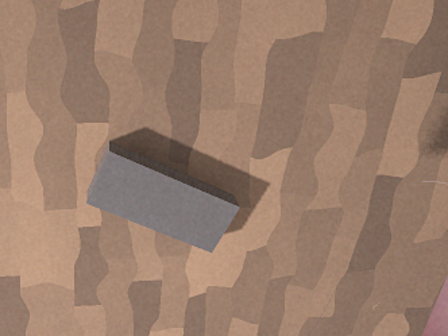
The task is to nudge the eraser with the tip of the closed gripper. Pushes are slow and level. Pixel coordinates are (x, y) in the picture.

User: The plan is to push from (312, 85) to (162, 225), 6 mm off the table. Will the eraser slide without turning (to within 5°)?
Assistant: No.
